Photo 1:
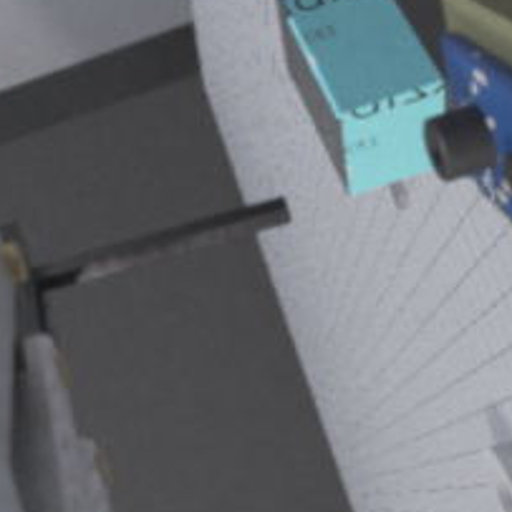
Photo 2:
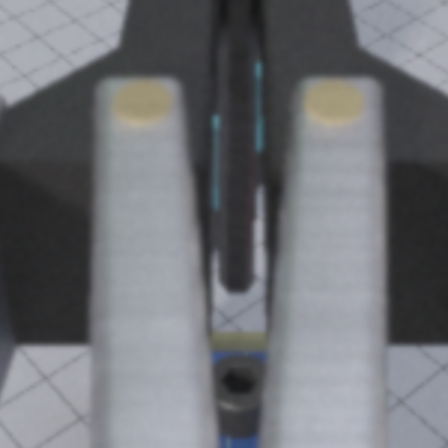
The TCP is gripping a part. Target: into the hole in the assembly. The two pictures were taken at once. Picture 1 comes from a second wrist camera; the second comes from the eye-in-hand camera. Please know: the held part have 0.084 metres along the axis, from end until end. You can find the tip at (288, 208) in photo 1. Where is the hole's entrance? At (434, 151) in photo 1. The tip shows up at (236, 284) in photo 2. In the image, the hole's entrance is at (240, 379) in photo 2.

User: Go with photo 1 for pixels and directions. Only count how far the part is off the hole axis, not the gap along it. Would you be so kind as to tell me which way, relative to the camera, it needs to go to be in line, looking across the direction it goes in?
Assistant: Away from the camera

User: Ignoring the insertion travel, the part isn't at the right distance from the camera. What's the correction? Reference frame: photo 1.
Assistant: Move it farther from the camera.

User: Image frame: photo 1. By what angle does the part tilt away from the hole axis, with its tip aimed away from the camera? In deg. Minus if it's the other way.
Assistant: -3

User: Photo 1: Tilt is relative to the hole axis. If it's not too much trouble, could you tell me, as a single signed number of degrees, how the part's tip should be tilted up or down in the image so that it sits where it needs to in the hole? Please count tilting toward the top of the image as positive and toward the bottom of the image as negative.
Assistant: +2°

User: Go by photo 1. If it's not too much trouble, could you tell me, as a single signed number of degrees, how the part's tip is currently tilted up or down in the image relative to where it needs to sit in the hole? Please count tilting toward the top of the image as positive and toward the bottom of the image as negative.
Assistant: -2°

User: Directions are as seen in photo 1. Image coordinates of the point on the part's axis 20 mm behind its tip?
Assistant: (153, 247)

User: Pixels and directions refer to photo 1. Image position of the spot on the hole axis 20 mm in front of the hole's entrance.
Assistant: (294, 196)

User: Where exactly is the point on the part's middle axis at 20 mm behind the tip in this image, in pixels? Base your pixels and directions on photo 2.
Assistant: (237, 159)

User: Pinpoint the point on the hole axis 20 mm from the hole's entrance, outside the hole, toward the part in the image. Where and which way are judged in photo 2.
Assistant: (240, 278)

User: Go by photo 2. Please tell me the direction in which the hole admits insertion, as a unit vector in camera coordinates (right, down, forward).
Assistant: [0.00, 0.84, 0.54]

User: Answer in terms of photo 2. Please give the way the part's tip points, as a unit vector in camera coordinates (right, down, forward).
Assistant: [-0.01, 0.88, 0.48]

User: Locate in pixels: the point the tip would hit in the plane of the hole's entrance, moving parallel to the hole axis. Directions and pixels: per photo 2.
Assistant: (236, 394)

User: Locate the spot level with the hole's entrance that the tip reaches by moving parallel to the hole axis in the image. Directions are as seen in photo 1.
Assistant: (441, 160)
